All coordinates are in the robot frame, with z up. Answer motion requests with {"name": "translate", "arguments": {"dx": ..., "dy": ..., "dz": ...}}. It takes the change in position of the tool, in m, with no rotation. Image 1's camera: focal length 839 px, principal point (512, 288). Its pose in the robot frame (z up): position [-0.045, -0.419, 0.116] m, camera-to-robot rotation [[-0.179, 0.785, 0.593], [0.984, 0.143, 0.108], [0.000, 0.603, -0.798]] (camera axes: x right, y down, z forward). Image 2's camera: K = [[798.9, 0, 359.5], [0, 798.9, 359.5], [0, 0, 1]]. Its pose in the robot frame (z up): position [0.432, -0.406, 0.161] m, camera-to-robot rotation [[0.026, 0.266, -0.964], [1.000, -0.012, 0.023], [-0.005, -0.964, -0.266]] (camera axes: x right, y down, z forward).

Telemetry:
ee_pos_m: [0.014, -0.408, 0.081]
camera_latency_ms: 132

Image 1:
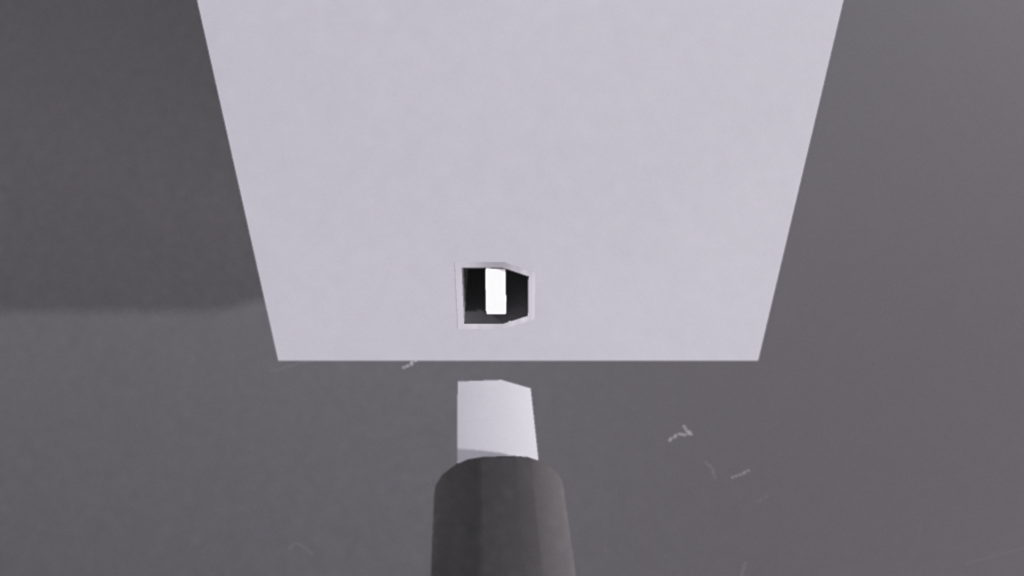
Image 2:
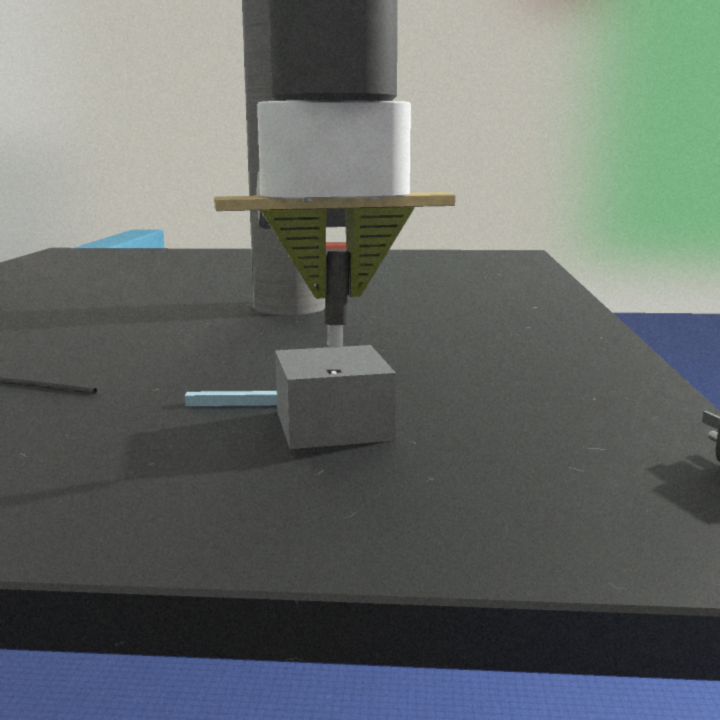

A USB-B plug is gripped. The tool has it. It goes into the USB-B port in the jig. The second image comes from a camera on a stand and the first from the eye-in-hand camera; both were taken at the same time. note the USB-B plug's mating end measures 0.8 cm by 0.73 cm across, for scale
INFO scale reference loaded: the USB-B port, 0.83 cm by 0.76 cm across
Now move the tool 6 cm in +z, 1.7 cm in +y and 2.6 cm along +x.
{"name": "translate", "arguments": {"dx": 0.026, "dy": 0.017, "dz": 0.060}}
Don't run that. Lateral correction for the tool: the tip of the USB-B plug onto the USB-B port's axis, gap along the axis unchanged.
{"name": "translate", "arguments": {"dx": -0.003, "dy": -0.001, "dz": 0.000}}
